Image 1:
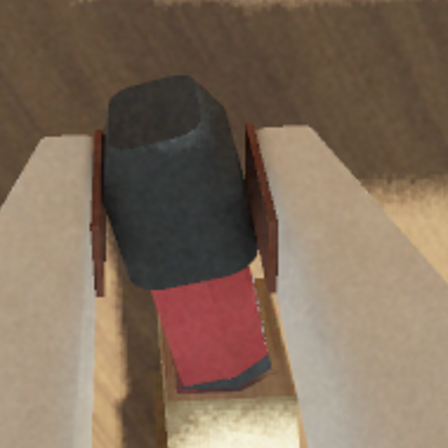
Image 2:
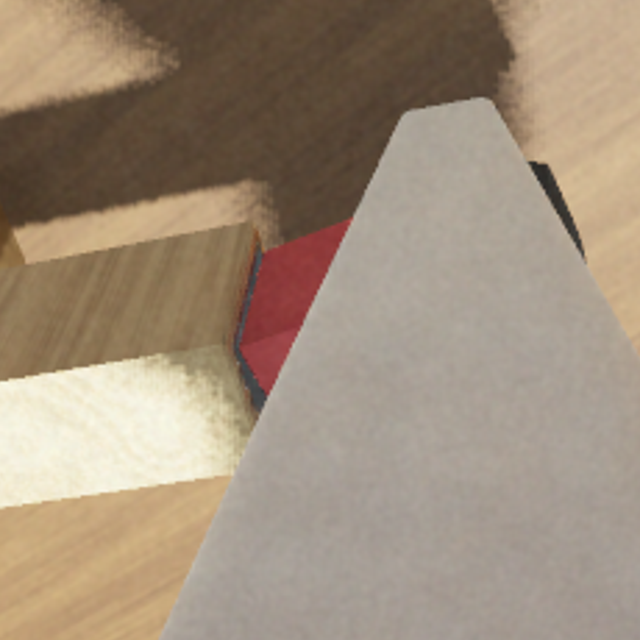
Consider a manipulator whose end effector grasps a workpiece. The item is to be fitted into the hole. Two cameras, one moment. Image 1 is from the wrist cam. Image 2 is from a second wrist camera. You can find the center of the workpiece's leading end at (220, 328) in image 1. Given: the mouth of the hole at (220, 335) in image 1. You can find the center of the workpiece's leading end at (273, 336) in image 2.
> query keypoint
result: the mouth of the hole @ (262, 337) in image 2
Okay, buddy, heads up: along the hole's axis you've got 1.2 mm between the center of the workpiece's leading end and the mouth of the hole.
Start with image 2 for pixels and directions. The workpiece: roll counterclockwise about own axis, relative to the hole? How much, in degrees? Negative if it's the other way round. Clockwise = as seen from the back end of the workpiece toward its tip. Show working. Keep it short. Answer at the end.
Across its tip, its midline runs from (250, 297) to (295, 374)
Matched to the hole, that would run from (250, 297) to (295, 373)
So it's rolled about 1° clockwise
So: -1
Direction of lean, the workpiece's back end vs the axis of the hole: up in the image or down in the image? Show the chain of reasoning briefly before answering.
Tip at (273, 336)
30 mm back along its center line: (535, 243)
If it were straight, that would be at (551, 289)
The difference has a component of 47.3 px up in the image
At about 9.86 px/mm, that's 47.3 / 9.86 = 4.8 mm
Its back end leans asin(4.8 / 30) = 9° that way, so its tip points down in the image
So: Up
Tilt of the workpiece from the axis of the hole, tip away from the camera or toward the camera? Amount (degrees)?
Away, 7°
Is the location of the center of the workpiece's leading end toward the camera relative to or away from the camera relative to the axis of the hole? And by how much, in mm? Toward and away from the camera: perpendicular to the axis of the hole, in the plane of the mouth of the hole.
0.0 mm
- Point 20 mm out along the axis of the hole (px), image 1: (213, 207)
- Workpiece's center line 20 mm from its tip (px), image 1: (181, 204)
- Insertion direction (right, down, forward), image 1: [0.13, 0.89, 0.44]
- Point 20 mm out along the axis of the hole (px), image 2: (443, 306)
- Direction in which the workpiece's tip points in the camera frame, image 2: [-0.88, 0.36, 0.30]
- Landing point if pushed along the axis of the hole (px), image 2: (262, 338)
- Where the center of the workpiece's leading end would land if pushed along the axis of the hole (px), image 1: (220, 335)
